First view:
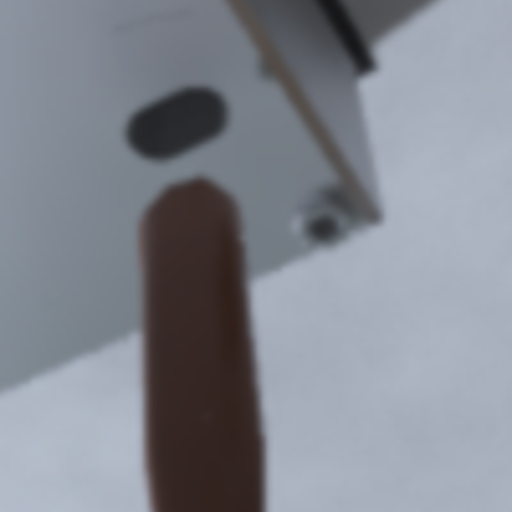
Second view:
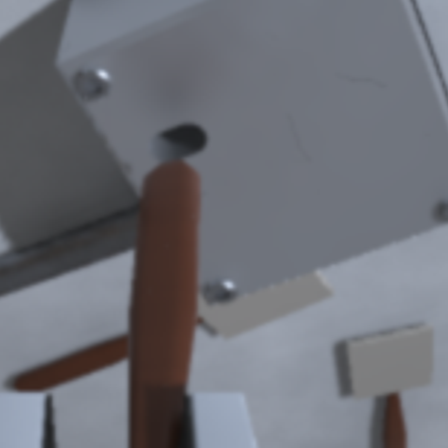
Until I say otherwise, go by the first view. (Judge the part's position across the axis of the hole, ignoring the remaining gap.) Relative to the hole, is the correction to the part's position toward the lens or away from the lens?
Toward the lens
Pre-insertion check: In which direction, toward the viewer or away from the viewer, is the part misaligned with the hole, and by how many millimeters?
Away from the viewer, 1.7 mm
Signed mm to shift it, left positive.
1.0 mm
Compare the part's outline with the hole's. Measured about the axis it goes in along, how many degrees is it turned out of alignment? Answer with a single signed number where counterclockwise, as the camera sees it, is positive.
-12 degrees
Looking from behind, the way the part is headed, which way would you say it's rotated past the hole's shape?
Clockwise.
